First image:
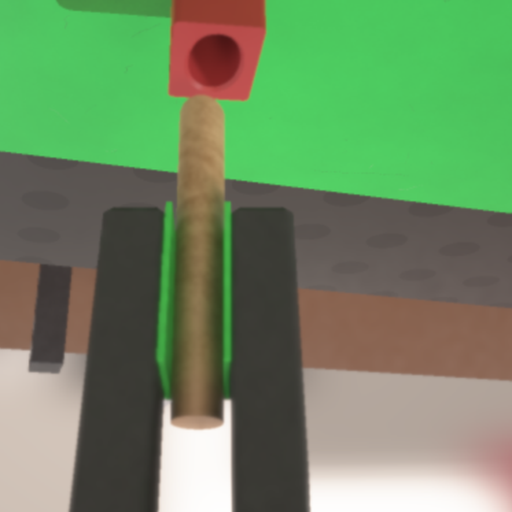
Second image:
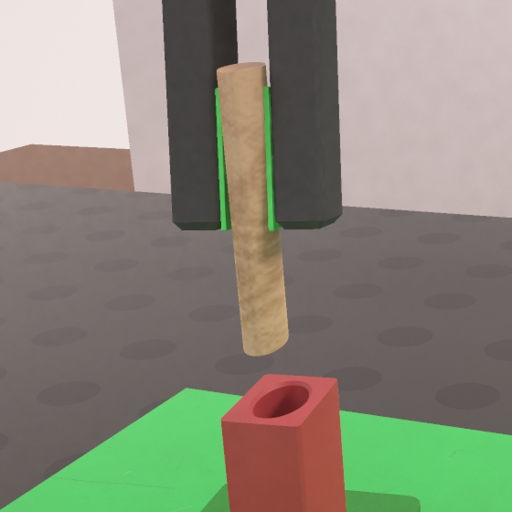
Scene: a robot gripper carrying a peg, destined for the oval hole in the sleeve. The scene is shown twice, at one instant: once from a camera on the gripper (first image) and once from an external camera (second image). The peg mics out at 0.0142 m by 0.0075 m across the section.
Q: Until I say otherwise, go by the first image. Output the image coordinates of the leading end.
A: (202, 118)
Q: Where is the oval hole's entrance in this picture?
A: (214, 64)
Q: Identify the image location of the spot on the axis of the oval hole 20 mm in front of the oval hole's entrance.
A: (213, 166)
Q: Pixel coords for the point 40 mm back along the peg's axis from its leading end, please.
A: (198, 356)
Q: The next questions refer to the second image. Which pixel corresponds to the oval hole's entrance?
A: (281, 398)
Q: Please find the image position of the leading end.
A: (266, 341)
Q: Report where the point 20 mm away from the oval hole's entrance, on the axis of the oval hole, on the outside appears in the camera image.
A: (272, 295)
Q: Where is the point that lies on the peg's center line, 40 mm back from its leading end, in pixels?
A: (246, 122)
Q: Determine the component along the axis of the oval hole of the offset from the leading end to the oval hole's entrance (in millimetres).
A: 11 mm
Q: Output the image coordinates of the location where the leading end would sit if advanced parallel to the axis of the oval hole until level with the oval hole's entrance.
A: (271, 398)
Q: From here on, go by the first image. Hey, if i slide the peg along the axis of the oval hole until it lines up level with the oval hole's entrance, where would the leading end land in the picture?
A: (202, 63)
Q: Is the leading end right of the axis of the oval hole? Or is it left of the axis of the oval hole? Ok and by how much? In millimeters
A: Left, 2 mm
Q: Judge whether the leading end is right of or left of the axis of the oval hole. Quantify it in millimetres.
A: Left, 2 mm
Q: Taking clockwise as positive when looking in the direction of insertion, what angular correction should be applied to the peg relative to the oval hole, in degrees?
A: 7°
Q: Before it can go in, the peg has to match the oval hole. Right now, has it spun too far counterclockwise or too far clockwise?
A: counterclockwise
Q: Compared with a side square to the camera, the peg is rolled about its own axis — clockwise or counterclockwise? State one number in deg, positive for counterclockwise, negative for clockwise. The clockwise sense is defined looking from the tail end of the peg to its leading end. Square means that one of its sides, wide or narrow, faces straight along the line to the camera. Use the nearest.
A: 2
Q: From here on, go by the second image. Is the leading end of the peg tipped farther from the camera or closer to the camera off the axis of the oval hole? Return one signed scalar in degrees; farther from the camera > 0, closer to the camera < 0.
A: 0
